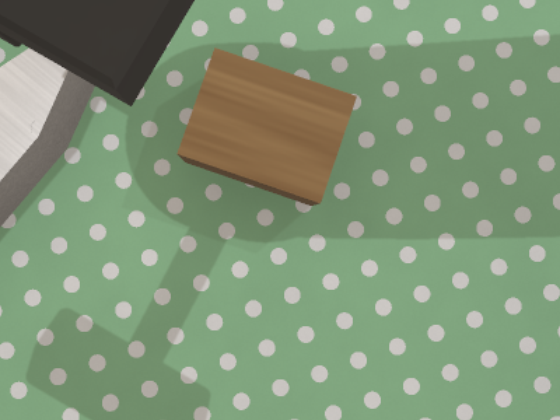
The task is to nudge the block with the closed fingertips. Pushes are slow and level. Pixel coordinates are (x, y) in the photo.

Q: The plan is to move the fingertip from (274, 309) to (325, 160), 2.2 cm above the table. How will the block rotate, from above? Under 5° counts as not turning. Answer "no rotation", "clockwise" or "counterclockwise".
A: counterclockwise
